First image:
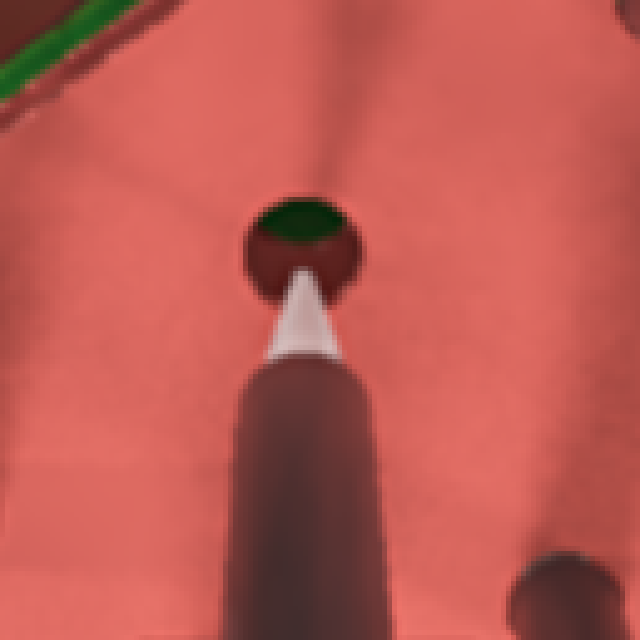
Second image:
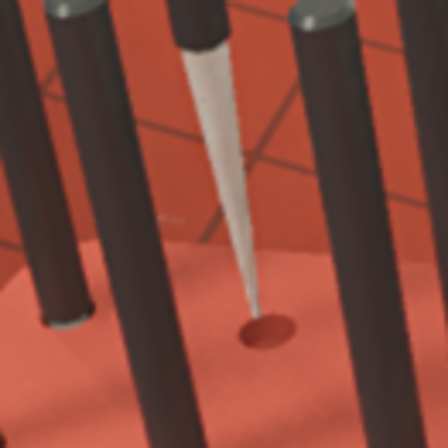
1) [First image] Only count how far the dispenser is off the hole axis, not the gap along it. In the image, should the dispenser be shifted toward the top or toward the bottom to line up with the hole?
Toward the top

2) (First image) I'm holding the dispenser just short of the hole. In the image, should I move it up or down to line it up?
up
